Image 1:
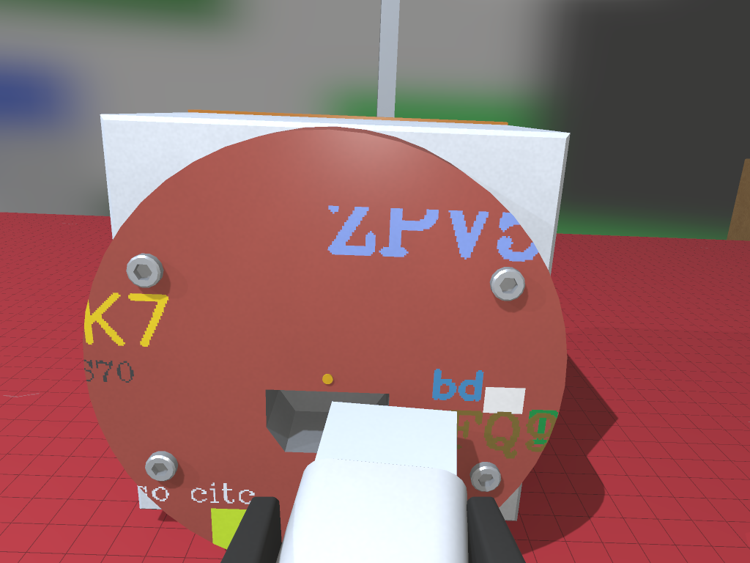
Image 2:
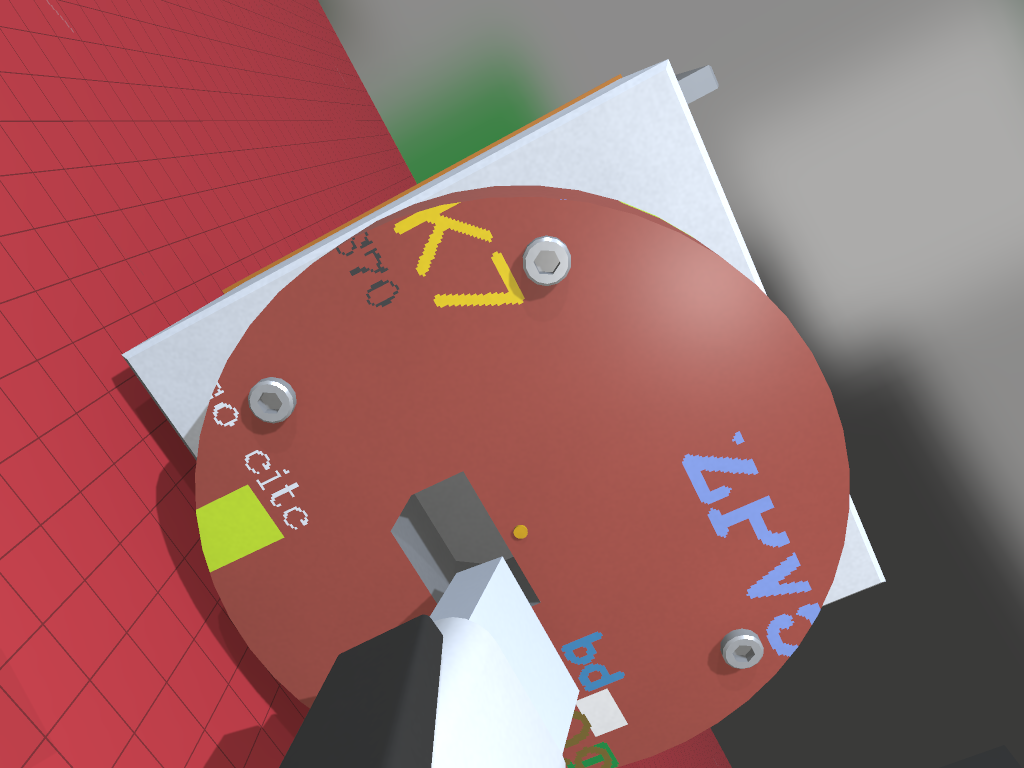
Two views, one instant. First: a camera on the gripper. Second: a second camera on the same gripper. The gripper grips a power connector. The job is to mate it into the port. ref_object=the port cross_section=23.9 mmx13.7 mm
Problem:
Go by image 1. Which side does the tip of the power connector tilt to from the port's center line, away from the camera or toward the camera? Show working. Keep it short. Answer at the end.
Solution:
If it were straight, the power connector would be seen about 32° from end-on
It's seen about 45° from end-on
Its rear end leans 45 - 32 = 13° away from the camera, so its tip points toward the camera
So: Toward
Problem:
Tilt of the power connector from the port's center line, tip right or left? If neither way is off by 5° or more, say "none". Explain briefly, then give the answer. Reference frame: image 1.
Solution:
Tip at x=393, y=431
20 mm back along its center line: x=381, y=521
If it were straight, that would be at x=398, y=502
The difference has a component of 15.4 px left
At about 6.28 px/mm, that's 15.4 / 6.28 = 2.5 mm
Its rear end leans asin(2.5 / 20) = 7° that way, so its tip points right
So: Right
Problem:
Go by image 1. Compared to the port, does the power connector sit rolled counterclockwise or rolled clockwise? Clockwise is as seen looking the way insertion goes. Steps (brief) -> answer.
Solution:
Across its tip, its midline runs from x=333, y=426 to x=454, y=436
Matched to the port, that would run from x=333, y=424 to x=454, y=438
So it's rolled about 2° counterclockwise
So: Counterclockwise
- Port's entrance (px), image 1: x=327, y=423
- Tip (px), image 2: x=503, y=636
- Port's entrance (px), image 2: x=460, y=557
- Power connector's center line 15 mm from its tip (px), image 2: x=470, y=708
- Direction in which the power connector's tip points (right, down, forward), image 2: [0.27, -0.30, 0.91]
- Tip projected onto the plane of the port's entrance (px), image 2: x=503, y=624
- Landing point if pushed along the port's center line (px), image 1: x=393, y=424
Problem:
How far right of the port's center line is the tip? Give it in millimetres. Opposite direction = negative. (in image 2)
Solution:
7.1
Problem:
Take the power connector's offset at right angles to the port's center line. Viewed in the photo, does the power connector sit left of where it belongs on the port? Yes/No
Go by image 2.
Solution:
No
